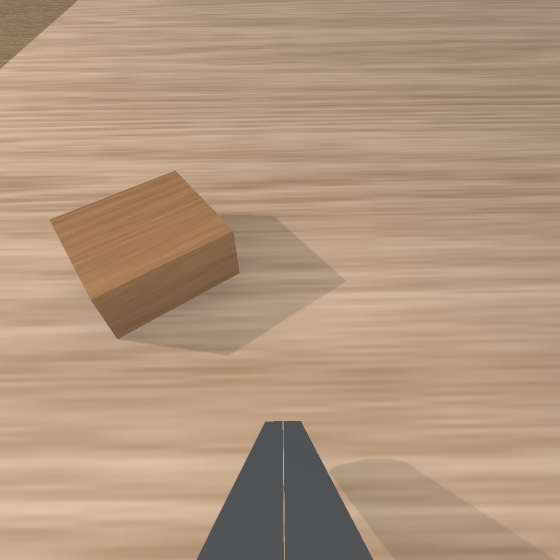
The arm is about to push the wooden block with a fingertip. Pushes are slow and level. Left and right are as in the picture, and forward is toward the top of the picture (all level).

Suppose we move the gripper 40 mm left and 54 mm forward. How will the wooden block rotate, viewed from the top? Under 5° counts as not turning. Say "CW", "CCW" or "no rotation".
no rotation

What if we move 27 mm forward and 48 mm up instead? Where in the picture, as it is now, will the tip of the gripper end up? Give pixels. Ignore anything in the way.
(281, 210)

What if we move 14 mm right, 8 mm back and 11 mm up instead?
(350, 456)
